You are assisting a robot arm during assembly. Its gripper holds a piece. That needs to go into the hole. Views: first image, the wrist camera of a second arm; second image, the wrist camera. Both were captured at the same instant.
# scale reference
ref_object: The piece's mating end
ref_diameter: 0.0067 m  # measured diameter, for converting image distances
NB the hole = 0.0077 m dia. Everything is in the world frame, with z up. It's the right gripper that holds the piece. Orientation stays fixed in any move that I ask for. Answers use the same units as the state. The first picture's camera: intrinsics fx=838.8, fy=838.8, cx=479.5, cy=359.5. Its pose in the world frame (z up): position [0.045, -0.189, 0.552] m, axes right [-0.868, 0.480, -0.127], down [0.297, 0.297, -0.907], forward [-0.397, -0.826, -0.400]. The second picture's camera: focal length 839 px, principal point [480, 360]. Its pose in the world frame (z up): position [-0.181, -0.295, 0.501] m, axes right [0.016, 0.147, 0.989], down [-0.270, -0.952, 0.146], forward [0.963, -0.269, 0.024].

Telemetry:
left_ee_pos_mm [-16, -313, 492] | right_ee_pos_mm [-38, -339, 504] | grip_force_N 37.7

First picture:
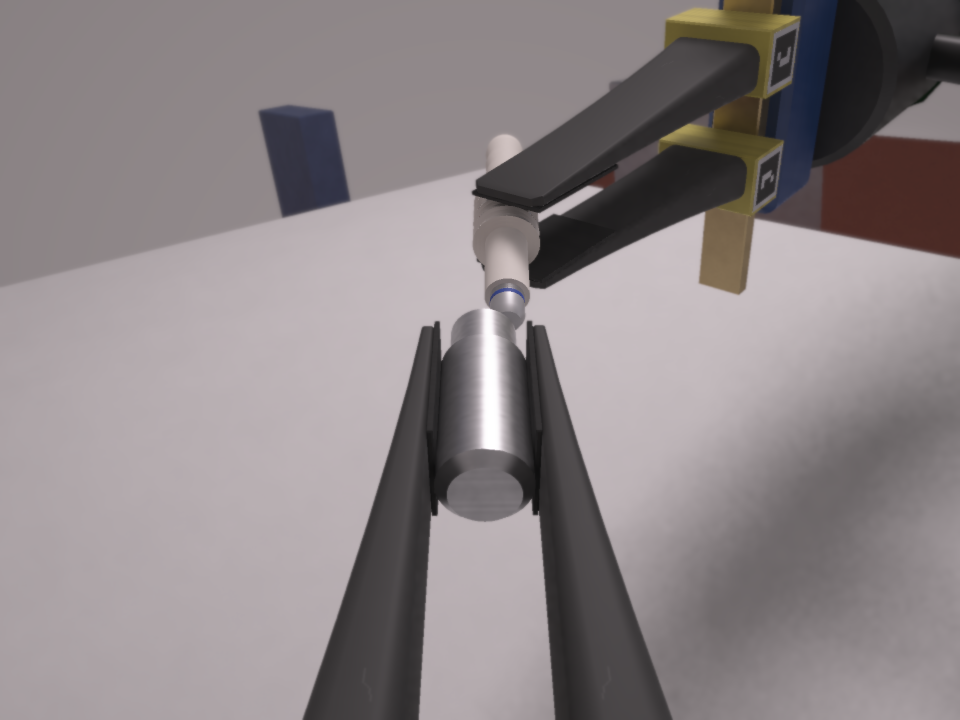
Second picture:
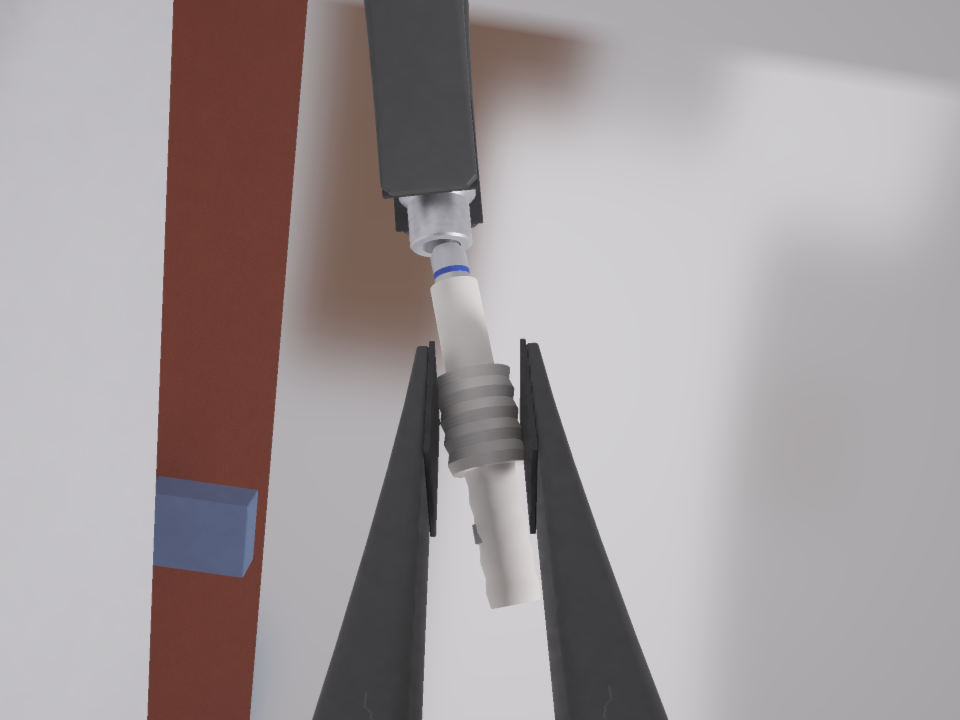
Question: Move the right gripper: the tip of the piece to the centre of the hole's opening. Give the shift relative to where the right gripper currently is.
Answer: [5, -1, -1]

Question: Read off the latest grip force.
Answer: 37.7 N
